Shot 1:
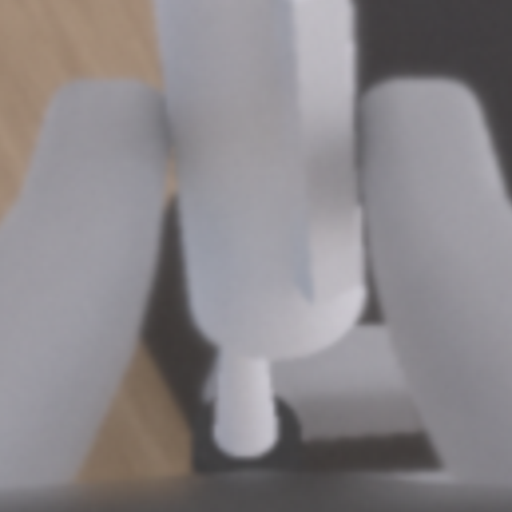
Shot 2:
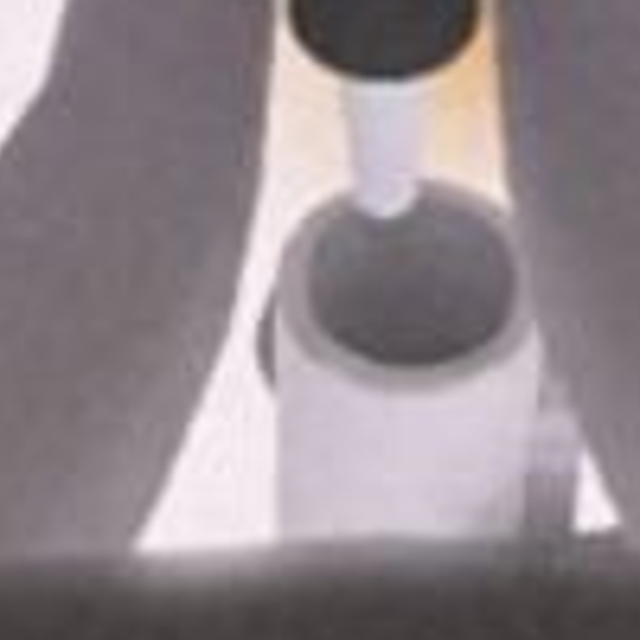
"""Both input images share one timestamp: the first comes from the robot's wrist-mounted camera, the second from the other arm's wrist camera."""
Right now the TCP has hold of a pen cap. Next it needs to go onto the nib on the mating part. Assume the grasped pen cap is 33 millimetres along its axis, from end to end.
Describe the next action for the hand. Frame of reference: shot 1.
Swing the pen cap's tail end 3° to the right, pivoting on its leading end. Shift the pen cap 2.5 mm to the left. Then push it straight on.
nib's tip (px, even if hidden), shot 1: [242, 327]
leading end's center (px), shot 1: [278, 297]
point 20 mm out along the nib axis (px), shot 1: [235, 109]
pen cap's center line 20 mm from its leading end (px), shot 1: [258, 74]
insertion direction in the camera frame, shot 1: [0.00, 0.81, 0.58]
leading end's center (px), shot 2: [411, 279]
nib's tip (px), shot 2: [384, 193]
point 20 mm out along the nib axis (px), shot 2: [384, 479]
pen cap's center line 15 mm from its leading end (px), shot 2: [402, 481]
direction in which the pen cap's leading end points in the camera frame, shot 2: [0.02, -0.78, -0.63]
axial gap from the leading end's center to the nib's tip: 3.1 mm
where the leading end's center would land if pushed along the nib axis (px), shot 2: [411, 232]
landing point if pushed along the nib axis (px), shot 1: [278, 328]
